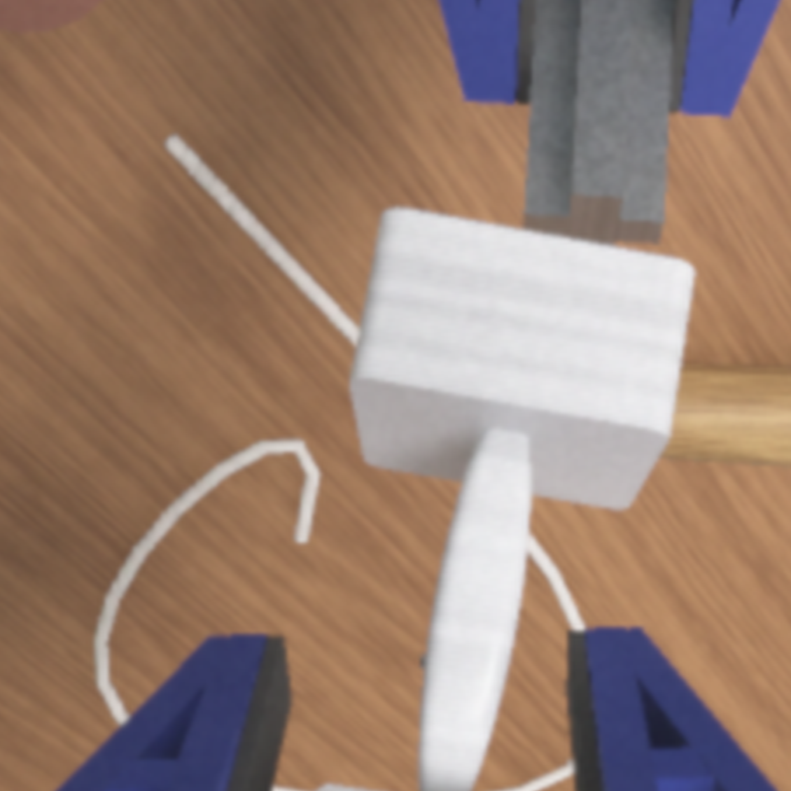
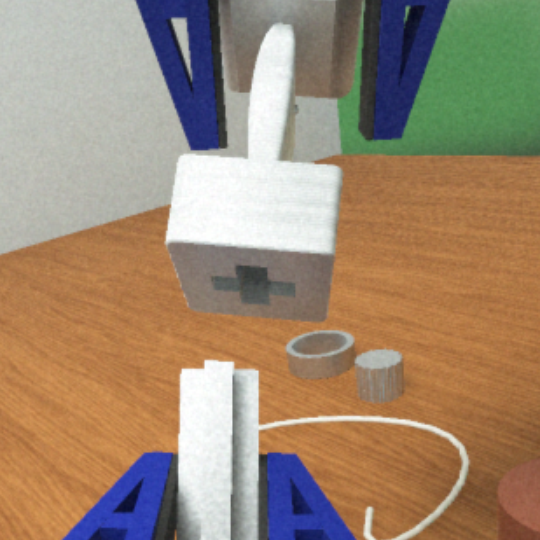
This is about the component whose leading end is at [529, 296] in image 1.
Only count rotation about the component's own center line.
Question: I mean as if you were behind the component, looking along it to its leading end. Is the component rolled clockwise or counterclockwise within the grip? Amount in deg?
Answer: 3 deg clockwise
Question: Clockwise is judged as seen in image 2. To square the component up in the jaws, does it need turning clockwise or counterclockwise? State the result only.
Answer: Clockwise
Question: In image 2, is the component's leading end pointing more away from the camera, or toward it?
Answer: Toward
